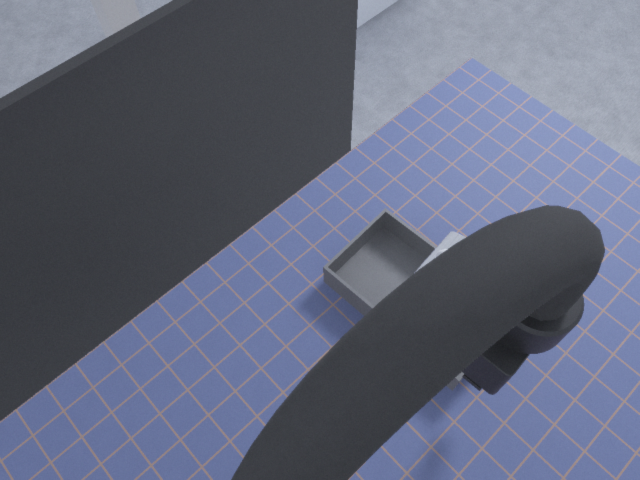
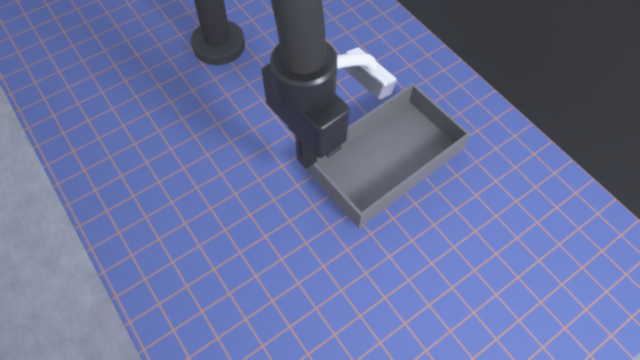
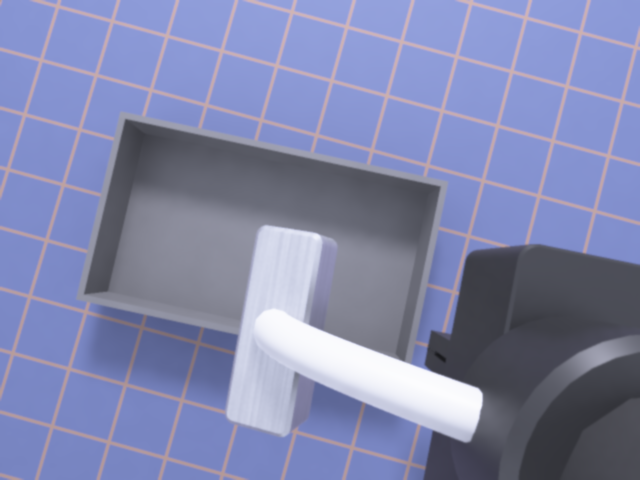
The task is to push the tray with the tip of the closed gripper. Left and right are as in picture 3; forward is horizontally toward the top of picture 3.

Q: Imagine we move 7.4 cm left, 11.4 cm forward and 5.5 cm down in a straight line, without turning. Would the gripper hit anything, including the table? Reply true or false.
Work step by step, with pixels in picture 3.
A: Path of the gripper's tip: (443, 350) to (316, 170)
Height above the table: 6.4 cm to 0.9 cm
After 13.3 cm, a finger hits the tray at (342, 172).
Answer: true
